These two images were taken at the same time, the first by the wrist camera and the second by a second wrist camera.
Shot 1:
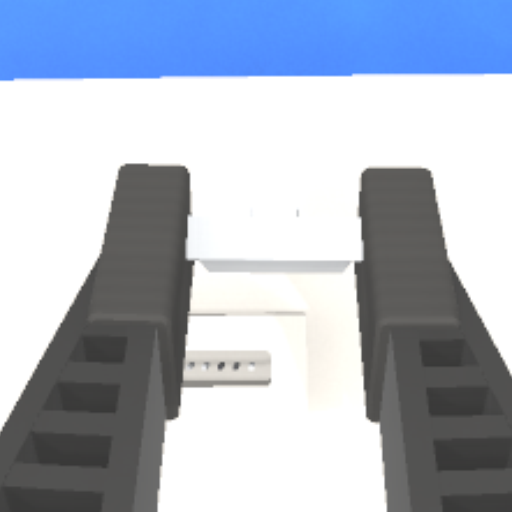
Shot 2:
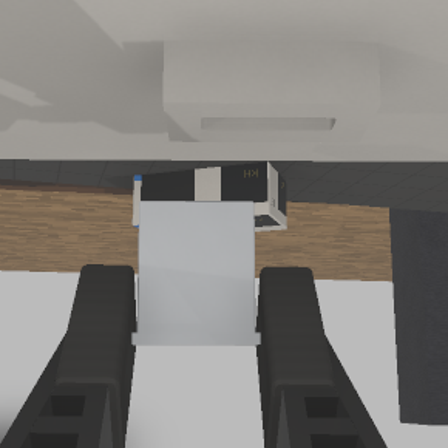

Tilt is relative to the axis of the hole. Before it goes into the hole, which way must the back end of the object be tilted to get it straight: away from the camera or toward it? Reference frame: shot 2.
The back end must be tilted 3.5° toward the camera.

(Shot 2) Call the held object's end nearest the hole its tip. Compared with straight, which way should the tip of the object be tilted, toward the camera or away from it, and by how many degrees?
Away from the camera, 3.5°

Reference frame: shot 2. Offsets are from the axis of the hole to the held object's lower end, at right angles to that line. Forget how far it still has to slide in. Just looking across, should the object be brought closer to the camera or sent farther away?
closer

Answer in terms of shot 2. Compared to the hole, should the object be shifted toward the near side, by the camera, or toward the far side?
Toward the near side, 17.3 mm.

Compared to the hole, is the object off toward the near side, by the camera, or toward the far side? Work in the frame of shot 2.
Toward the far side, 17.3 mm.

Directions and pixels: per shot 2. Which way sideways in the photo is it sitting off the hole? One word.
left

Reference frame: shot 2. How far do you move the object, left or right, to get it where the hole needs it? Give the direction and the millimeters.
12.1 mm right

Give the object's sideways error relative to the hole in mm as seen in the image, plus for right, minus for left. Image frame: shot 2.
-12.1 mm
